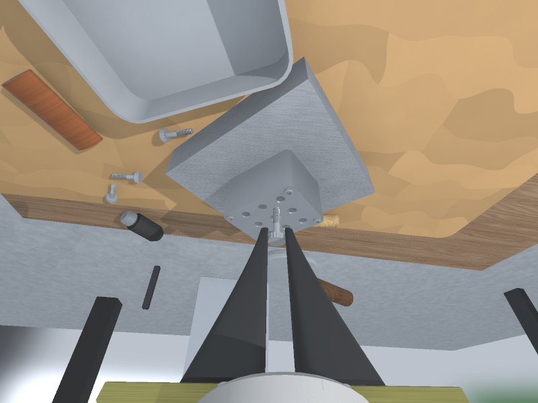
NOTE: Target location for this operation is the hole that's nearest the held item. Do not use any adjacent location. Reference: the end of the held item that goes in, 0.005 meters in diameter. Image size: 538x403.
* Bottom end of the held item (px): [276, 208]
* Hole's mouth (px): [280, 199]
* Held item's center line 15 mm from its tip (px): [276, 226]
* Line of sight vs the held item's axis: 52.0 degrees
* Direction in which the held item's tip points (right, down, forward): [0.01, -0.79, 0.62]
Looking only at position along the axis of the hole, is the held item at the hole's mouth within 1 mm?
No
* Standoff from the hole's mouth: 8.9 mm
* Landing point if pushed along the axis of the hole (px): [276, 199]
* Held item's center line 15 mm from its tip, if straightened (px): [276, 226]
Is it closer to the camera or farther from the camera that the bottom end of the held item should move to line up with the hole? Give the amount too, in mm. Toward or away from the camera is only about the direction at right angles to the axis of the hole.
0.4 mm farther
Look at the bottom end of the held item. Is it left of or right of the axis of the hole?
Left
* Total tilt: 0.0 degrees
